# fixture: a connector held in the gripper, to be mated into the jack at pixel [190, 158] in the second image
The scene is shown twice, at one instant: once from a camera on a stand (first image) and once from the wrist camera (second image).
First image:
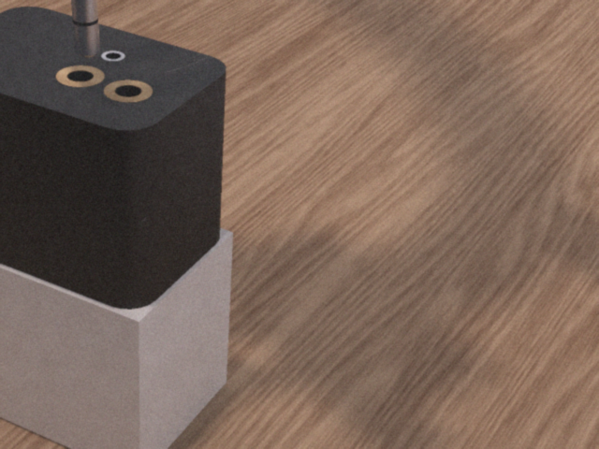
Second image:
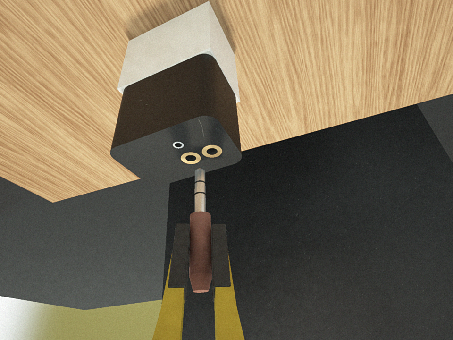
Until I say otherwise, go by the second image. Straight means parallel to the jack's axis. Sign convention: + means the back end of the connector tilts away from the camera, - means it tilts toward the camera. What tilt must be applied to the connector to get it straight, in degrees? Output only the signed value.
-2
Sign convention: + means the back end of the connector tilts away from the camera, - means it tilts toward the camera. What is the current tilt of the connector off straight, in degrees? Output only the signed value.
+2
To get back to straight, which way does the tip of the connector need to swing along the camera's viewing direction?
Away from the camera
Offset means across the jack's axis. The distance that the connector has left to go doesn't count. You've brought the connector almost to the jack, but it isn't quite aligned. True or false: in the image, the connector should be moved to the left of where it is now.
True
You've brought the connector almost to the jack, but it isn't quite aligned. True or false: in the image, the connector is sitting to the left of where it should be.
False
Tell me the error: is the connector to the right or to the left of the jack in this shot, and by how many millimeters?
To the right, 5.8 millimeters
